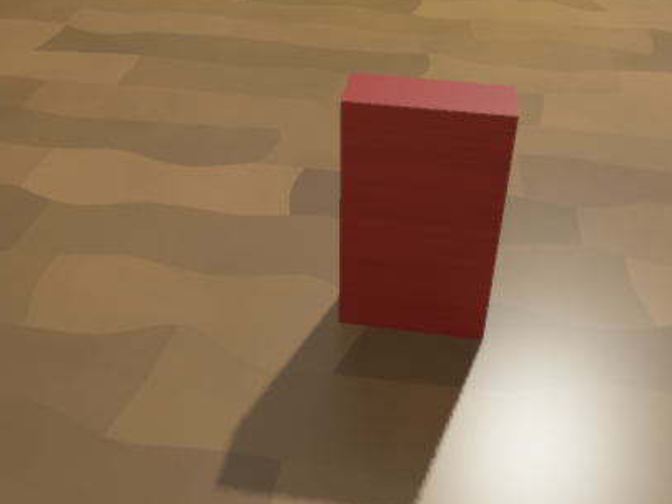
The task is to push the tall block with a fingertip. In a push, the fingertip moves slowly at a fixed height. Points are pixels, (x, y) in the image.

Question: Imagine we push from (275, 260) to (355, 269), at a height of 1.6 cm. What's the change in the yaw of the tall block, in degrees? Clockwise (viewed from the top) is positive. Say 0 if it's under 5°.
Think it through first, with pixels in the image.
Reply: In the image, it goes mostly right.
The center of mass is at (420, 213). Projected to the push's height, it's at (415, 276).
The push's line passes through the center of mass.
Pushing right, through the center of mass, slides it with almost no turn.
Answer: 0
